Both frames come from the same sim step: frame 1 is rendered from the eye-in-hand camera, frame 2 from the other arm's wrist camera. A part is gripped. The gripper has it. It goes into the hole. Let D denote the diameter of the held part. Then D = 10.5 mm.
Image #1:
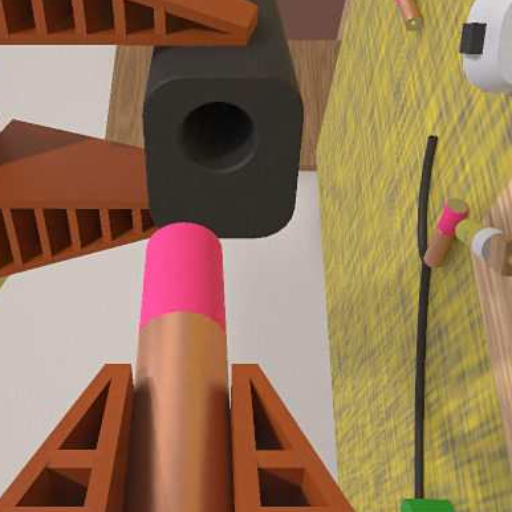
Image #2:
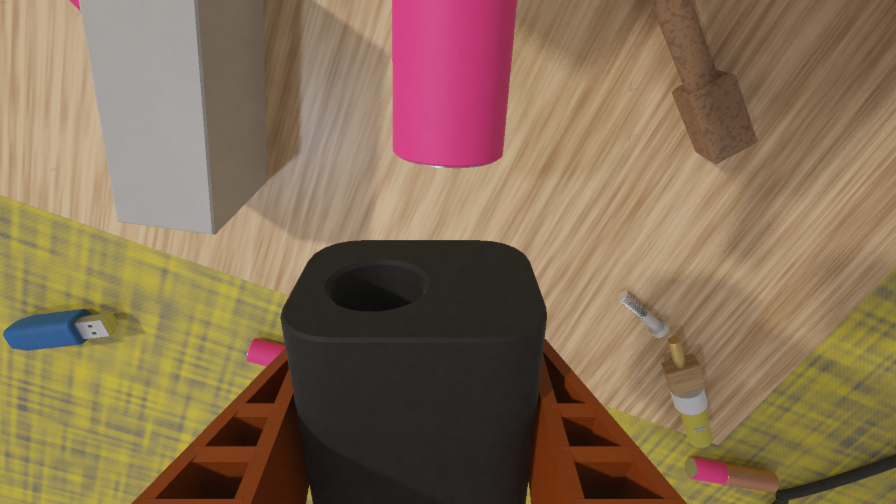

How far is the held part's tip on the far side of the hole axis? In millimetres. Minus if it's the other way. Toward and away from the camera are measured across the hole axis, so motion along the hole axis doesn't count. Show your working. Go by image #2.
Image #2: tip at (447, 154), hole at (377, 283)
Image #1: tip at (184, 250), hole at (218, 138)
Let g be the gap along the axis, d the offset away from image #2's camera, and s the offset to the right in image #2
s ≈ 7.9 mm
In image #2 it looks 11.7 mm out along the axis: 0.87 g + 0.49 d - 0.04 s = 11.7
In image #1 it looks -5.0 mm across the axis (right is positive): 1.0 d + 0.05 s = -5.0
Solving: g = 16.9 mm, d = -5.4 mm
Final answer: -5.4
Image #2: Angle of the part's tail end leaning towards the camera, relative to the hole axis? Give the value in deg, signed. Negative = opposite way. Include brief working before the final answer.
Tip at (447, 154)
10 mm back along its center line: (452, 40)
If it were straight, that would be at (448, 40)
The difference has a component of 0.2 px farther from the camera
At about 1.19 px/mm, that's 0.2 / 1.19 = 0.2 mm
Its tail end leans asin(0.2 / 10) = 1° that way, so its tip points closer to the camera
Final answer: -1
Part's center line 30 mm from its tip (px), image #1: (180, 440)
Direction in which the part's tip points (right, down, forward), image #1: [-0.01, -0.65, 0.76]
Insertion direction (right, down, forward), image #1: [0.00, -0.62, 0.79]
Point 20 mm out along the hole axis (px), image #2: (365, 111)
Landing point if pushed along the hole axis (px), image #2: (446, 304)
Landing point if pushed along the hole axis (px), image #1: (187, 184)
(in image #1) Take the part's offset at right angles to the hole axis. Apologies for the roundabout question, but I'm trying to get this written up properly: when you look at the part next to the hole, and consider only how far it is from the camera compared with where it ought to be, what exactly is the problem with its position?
It's too far from the camera
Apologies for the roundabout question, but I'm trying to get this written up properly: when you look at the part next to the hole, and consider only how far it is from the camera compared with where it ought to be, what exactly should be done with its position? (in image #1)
Move it closer to the camera
